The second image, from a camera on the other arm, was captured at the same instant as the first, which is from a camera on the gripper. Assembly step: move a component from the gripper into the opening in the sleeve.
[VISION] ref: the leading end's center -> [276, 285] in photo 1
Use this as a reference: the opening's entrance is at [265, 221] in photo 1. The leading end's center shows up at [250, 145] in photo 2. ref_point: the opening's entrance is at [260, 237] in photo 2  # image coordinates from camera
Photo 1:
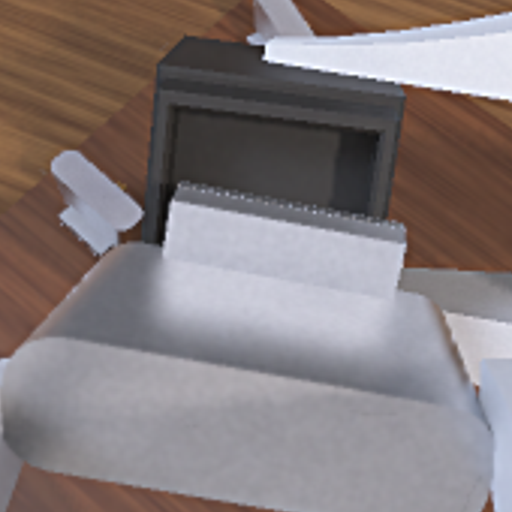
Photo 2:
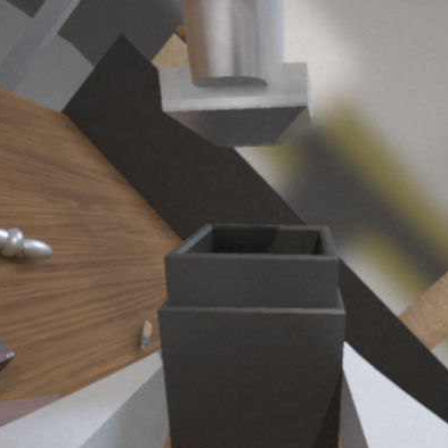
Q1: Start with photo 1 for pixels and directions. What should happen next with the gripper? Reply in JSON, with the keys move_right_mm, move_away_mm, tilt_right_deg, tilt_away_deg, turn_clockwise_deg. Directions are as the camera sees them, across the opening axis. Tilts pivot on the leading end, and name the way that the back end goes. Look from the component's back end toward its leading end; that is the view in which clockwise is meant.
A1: {"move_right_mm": -2.2, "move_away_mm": -1.5, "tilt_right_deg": 2, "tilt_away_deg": -2, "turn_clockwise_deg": -3}

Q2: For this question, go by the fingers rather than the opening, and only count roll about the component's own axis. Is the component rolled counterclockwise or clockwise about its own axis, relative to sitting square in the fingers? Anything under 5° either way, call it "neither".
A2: clockwise
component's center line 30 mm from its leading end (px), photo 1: [252, 424]
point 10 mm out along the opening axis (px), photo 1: [261, 246]
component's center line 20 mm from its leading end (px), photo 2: [243, 29]
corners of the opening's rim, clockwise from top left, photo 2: [180, 251], [212, 225], [319, 227], [325, 254]
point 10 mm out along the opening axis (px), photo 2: [259, 190]
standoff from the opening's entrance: 18.9 mm
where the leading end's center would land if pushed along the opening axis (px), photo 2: [252, 239]
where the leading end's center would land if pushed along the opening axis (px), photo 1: [280, 234]

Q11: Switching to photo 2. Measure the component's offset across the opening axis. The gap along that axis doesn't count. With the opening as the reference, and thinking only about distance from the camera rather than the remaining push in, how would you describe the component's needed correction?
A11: Further from the camera

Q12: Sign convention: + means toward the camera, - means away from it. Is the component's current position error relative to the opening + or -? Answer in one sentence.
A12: The error is +.
